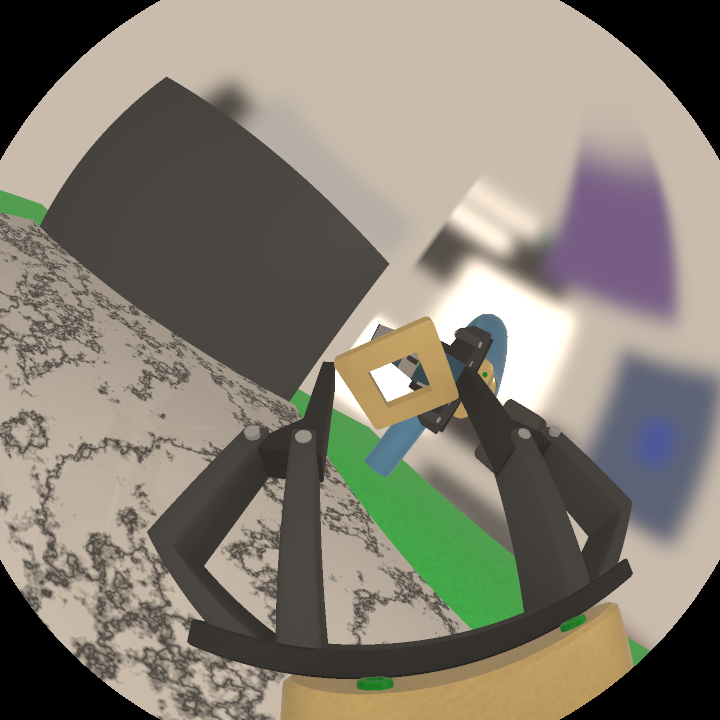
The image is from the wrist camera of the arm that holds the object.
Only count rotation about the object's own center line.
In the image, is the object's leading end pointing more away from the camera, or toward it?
Away
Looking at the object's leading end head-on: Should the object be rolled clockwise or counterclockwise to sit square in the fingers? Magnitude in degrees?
30 deg counterclockwise
